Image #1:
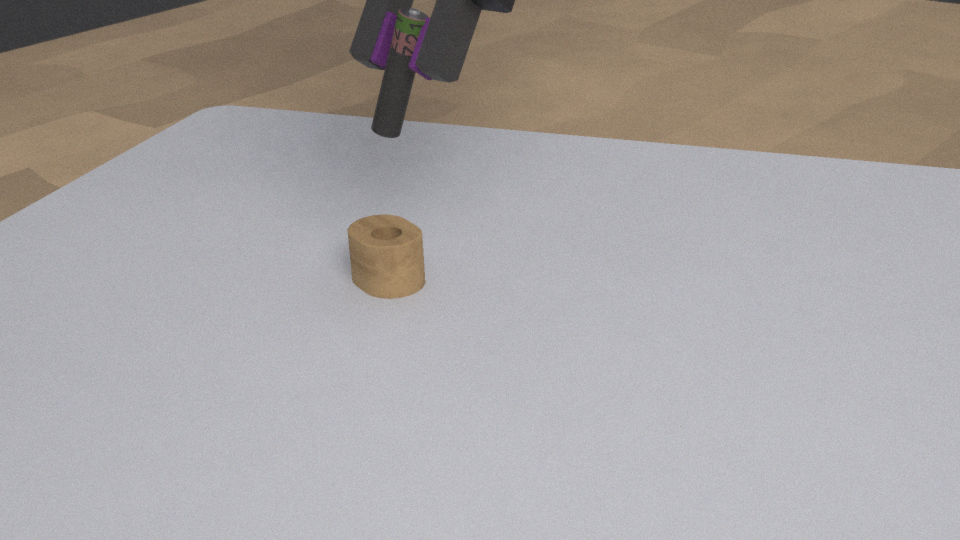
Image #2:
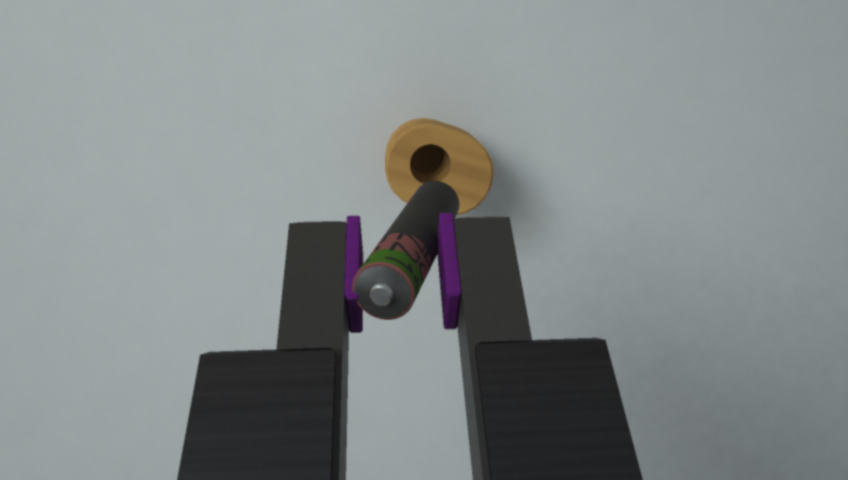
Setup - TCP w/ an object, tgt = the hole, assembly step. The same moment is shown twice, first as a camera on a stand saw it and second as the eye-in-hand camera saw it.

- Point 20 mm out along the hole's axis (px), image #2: (435, 177)
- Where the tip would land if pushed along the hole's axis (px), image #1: (393, 231)
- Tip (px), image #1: (385, 131)
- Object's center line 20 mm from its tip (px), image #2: (416, 236)
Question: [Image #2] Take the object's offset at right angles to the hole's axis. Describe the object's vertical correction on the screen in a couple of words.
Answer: Move it up
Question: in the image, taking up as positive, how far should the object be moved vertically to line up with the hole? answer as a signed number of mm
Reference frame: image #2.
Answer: +2.3 mm
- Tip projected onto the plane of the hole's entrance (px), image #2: (425, 172)
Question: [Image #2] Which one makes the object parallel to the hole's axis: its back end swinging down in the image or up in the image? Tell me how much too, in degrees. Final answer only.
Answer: Up, 7°
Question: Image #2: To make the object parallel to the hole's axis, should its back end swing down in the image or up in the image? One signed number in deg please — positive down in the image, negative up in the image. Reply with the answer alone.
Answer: -7
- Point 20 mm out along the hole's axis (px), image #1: (382, 182)
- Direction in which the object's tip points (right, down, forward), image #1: [-0.26, 0.83, 0.49]
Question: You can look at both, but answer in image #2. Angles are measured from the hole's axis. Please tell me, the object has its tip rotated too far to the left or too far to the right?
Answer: Too far to the right.
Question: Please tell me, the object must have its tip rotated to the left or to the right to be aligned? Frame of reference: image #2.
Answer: To the left.
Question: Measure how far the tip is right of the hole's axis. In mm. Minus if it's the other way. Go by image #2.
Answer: -1.2
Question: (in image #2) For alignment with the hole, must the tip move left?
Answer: No
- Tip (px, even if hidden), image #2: (436, 202)
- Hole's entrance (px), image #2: (430, 164)
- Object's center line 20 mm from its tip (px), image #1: (398, 79)
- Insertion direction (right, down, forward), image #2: [-0.05, -0.27, 0.96]
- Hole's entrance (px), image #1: (386, 233)
